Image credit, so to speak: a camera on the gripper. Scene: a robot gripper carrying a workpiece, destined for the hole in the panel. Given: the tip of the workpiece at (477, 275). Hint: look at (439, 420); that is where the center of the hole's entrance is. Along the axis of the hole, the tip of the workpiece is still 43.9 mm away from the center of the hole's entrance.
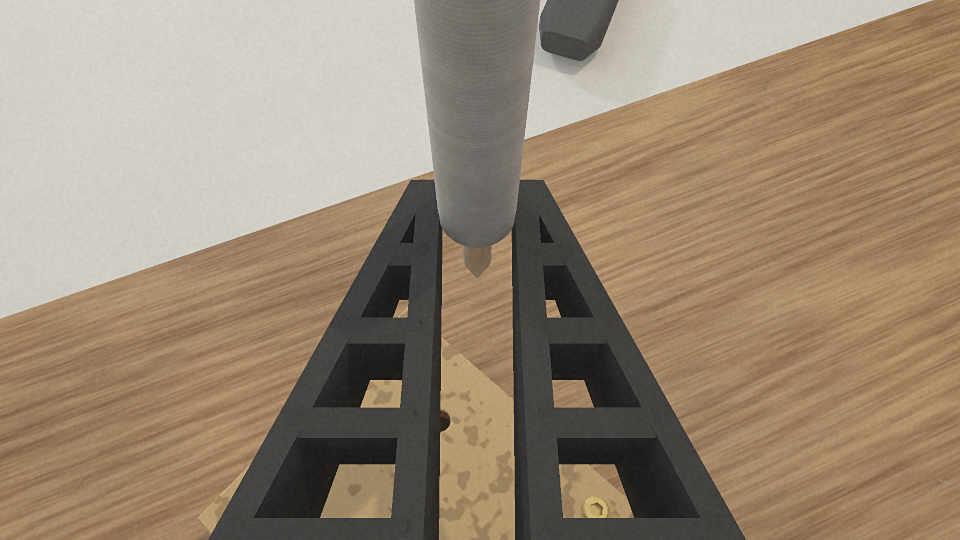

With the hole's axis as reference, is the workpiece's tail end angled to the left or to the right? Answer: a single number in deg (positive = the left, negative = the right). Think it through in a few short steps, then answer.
Tip at (477, 275)
30 mm back along its center line: (477, 141)
If it were straight, that would be at (477, 141)
The difference has a component of 0.0 px to the right
At about 11.13 px/mm, that's 0.0 / 11.13 = 0.0 mm
Its tail end leans asin(0.0 / 30) = 0° that way
Final answer: 0
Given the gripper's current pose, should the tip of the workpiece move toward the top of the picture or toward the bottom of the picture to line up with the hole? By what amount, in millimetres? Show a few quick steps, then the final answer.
Tip at (477, 275), hole at (439, 420)
Gap along the axis ≈ 43.9 mm
Pushed straight in, it lands at (477, 365)
Its miss has a component of 55.6 px toward the top of the picture
Scale that way ≈ 5.13 px/mm
Offset = 55.6 / 5.13 = 10.8 mm
Final answer: Down, 10.8 mm
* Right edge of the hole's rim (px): (450, 420)
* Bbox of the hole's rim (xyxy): [429, 410, 450, 431]
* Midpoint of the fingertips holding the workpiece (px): (477, 190)
